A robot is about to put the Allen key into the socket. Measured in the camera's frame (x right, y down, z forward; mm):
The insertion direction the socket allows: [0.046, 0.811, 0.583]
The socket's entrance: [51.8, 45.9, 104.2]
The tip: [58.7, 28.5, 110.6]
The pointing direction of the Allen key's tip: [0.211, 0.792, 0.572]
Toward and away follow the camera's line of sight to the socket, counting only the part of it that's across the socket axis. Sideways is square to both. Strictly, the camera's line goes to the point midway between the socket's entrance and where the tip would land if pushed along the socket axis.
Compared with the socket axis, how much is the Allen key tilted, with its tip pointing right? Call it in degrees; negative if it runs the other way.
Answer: 7
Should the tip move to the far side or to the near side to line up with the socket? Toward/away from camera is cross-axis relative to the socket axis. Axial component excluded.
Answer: Near side
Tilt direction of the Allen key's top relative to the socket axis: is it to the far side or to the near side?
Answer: Near side
